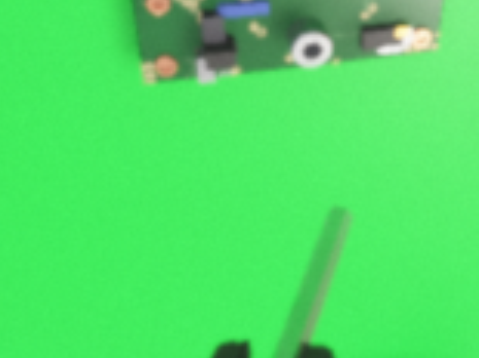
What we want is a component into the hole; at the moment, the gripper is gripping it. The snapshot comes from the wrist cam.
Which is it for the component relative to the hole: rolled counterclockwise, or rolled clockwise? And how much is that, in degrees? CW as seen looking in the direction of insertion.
Hard to tell from this view: probably between 5° clockwise and 37° counterclockwise. I'd look again from closer, or from another side.
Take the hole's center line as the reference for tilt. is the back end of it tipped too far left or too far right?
left
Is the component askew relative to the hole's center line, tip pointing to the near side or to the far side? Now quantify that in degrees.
10° to the far side
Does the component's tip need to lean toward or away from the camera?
It needs to lean toward the camera.
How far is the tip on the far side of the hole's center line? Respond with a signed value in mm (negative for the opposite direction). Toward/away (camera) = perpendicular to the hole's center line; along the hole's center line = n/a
4.5
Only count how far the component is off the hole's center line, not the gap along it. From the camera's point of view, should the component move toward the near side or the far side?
Toward the near side.
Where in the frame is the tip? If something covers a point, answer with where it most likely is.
x=340, y=213
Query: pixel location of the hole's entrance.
x=312, y=51
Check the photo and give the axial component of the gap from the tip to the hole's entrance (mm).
40.8
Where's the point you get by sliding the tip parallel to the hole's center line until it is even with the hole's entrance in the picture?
x=295, y=74
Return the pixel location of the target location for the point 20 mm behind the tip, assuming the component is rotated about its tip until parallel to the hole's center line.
x=372, y=305
